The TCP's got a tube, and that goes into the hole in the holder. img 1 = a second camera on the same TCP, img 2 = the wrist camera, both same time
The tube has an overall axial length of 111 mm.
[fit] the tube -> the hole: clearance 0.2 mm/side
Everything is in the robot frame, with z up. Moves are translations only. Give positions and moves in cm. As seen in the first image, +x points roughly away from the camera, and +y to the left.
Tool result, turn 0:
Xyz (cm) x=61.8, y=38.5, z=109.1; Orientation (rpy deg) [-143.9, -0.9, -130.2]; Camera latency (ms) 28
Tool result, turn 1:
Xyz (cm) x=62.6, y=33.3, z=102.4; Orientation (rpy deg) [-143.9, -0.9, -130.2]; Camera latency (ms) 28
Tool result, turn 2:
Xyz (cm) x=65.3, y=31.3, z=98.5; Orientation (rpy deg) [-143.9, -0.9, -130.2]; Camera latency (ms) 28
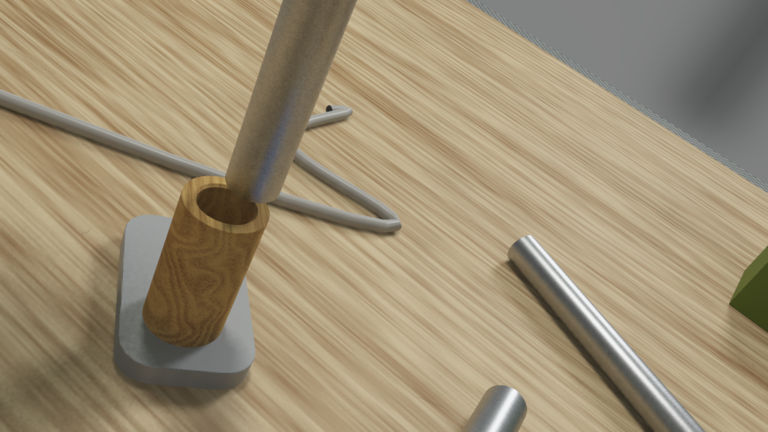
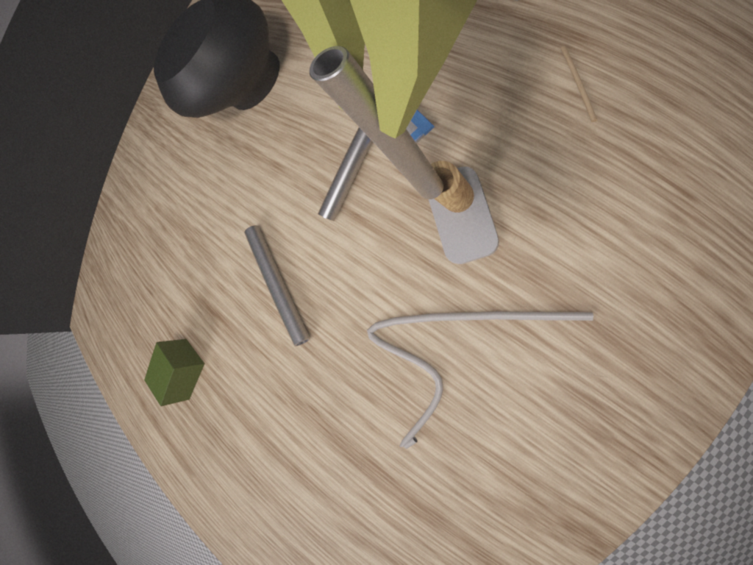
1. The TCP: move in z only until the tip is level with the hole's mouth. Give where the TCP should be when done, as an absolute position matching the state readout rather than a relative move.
x=65.3, y=31.3, z=98.0
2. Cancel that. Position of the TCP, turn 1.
x=62.6, y=33.3, z=102.4
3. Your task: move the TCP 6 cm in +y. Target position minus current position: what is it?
x=0.0, y=6.0, z=0.0
